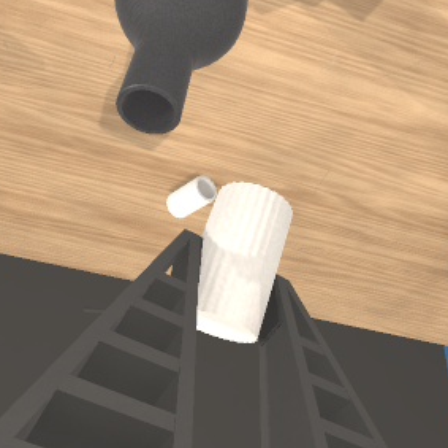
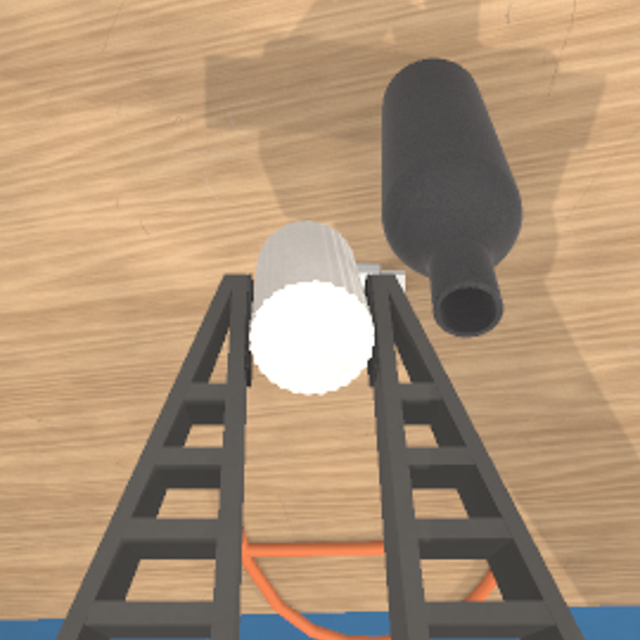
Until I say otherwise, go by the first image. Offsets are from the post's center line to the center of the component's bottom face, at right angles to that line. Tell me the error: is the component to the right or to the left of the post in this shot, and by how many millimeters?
To the right, 24.5 millimeters
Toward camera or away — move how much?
18.0 mm toward the camera.
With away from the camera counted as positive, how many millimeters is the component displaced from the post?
18.0 mm
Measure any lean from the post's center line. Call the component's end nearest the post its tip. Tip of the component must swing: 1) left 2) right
1
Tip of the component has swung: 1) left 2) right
2
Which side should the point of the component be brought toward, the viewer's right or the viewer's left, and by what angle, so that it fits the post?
The viewer's left, 10.5°
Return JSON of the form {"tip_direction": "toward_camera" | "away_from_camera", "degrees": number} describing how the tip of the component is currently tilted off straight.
{"tip_direction": "toward_camera", "degrees": 9.1}
